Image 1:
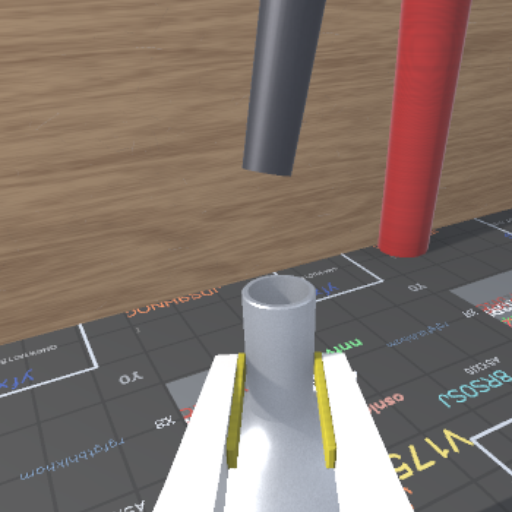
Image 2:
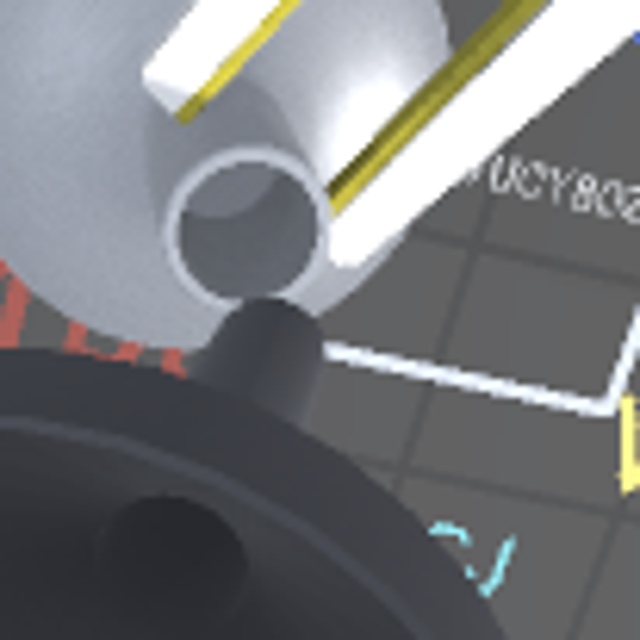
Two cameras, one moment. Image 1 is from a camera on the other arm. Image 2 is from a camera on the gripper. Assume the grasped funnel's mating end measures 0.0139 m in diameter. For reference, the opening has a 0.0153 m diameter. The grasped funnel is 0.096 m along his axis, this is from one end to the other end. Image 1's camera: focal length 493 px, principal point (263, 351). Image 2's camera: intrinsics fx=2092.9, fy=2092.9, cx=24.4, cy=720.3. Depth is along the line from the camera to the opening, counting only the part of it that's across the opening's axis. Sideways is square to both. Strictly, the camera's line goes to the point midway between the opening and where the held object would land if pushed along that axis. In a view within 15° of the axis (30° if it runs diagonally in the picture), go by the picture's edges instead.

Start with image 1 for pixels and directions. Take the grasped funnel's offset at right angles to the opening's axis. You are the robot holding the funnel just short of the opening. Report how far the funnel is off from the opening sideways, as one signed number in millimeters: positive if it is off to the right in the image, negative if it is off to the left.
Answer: -2.3 mm
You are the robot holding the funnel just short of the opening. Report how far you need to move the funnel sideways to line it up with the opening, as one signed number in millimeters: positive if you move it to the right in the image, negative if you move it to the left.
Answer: +2.3 mm
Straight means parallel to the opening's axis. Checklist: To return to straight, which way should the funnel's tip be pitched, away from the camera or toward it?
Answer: The tip should be pitched 11° away from the camera.
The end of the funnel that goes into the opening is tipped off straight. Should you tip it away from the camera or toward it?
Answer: away
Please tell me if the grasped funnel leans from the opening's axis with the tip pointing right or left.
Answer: Left
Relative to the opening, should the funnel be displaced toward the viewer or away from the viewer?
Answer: Toward the viewer
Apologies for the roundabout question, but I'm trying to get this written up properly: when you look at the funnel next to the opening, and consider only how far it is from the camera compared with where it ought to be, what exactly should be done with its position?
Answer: Move it closer to the camera
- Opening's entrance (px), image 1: (278, 290)
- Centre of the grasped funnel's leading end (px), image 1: (266, 172)
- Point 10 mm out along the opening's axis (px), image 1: (278, 252)
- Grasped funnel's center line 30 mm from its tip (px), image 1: (290, 14)
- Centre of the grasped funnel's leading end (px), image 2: (269, 353)
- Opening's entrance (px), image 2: (247, 232)
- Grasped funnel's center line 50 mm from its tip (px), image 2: (168, 571)
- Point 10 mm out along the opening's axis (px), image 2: (257, 259)
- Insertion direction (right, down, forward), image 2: [-0.01, -0.48, 0.88]
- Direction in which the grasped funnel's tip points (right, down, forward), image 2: [0.25, -0.48, 0.84]
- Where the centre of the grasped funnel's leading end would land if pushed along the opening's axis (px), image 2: (240, 270)
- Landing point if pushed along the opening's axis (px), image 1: (269, 284)
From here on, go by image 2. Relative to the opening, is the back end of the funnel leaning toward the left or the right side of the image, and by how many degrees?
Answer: Toward the left side, 15 degrees
